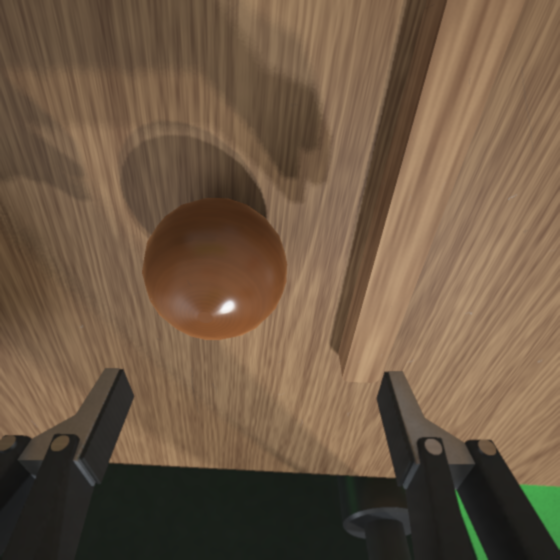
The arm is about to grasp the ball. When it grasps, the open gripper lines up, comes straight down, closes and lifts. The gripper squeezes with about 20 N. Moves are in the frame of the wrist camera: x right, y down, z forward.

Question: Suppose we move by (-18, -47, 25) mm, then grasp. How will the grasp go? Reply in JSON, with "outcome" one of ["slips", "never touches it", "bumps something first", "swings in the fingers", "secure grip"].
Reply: {"outcome": "secure grip"}
